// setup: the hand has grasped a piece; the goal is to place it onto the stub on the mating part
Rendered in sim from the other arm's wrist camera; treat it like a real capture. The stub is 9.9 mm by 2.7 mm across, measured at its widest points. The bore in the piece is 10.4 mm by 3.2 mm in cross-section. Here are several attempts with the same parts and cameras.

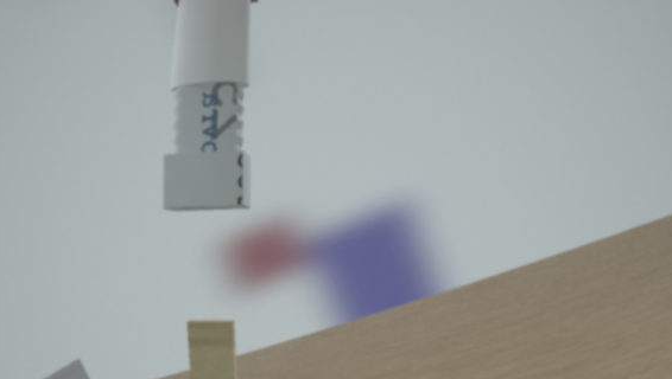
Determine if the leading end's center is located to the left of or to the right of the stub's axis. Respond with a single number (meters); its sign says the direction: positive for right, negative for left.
0.0000

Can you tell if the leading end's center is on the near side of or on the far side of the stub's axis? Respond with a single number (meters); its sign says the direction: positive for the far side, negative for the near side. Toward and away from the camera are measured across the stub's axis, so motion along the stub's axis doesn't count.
0.0000

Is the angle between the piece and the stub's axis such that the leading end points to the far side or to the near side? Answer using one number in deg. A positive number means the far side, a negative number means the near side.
0.0

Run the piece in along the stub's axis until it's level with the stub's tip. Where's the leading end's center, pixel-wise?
(210, 320)

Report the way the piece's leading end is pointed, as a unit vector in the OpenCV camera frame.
[0.01, 0.99, 0.11]

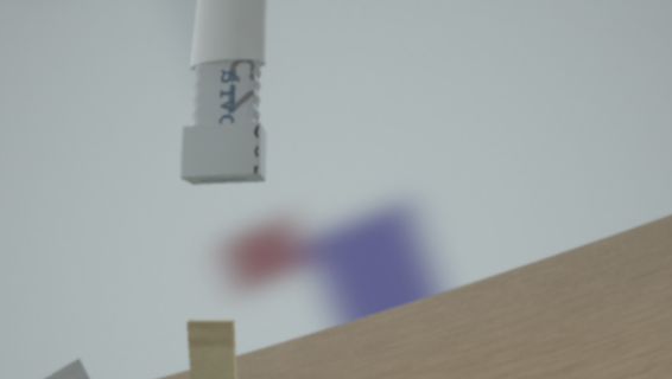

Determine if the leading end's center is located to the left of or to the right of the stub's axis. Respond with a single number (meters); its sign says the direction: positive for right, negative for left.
0.0035

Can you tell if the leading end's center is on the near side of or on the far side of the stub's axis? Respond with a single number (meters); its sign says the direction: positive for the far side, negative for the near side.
0.0022

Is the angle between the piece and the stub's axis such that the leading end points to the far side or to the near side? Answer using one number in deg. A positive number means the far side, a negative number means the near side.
-2.3

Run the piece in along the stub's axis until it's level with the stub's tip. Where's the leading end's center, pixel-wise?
(226, 318)

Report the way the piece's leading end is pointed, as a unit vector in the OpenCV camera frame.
[0.01, 1.00, 0.07]

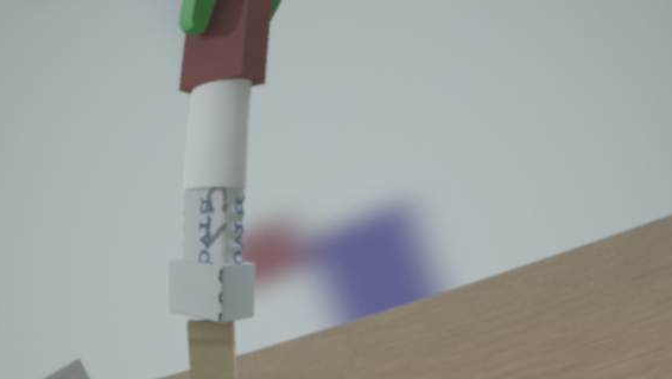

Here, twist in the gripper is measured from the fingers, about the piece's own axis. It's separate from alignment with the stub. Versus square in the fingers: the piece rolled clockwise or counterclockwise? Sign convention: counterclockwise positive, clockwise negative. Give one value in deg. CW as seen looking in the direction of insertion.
12.7

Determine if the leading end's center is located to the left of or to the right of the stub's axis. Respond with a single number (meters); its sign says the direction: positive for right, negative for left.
0.0000

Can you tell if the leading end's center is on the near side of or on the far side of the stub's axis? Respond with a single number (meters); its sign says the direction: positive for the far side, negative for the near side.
0.0002

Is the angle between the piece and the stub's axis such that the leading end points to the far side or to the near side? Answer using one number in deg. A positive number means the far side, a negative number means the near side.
0.9

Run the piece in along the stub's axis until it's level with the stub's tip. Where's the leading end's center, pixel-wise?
(210, 320)

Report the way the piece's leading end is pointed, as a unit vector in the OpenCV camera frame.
[-0.04, 0.99, 0.11]

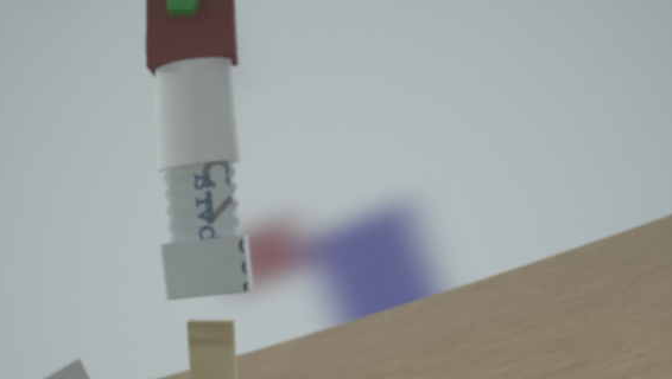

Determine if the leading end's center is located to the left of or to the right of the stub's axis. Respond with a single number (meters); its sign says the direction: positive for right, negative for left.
0.0004

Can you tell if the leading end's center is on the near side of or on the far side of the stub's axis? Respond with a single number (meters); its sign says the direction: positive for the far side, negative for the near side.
-0.0022

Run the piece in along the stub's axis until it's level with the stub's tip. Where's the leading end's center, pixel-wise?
(212, 322)

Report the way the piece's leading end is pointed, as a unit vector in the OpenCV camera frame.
[0.09, 0.99, 0.12]

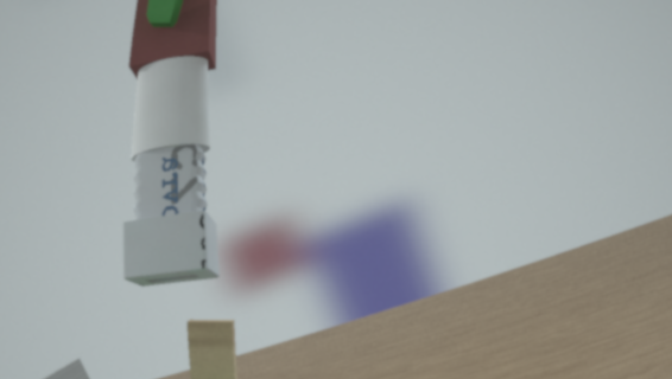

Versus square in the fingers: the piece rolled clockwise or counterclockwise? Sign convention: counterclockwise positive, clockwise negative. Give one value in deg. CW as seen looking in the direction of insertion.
0.7

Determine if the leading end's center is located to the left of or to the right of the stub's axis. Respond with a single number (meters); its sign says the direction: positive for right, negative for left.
-0.0075

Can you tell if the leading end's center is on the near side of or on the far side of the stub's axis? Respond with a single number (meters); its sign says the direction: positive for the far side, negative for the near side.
-0.0073

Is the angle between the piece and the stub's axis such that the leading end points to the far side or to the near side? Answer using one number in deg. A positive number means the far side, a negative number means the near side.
-15.5

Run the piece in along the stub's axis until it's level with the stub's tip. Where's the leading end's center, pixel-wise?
(174, 328)

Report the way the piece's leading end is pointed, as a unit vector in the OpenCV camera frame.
[0.11, 0.98, -0.14]

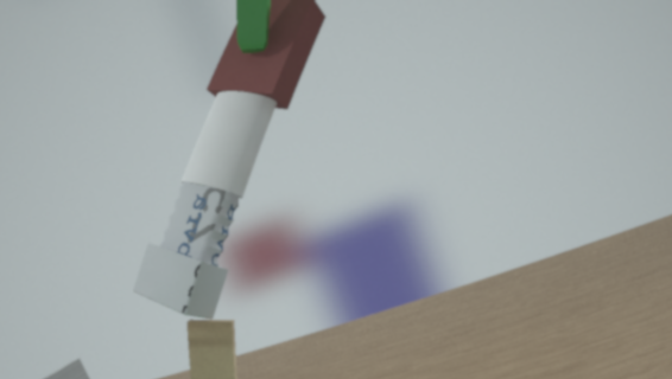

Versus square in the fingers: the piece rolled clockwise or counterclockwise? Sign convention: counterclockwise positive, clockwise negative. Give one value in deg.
-27.4

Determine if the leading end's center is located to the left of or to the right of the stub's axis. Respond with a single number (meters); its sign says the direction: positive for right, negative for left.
-0.0083

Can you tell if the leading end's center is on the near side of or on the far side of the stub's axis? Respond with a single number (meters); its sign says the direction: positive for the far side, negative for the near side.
0.0032

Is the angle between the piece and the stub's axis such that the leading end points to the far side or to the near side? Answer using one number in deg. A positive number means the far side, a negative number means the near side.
-1.6

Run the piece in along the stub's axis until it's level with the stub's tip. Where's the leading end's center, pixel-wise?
(172, 319)

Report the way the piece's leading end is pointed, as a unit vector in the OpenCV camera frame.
[-0.31, 0.95, -0.03]
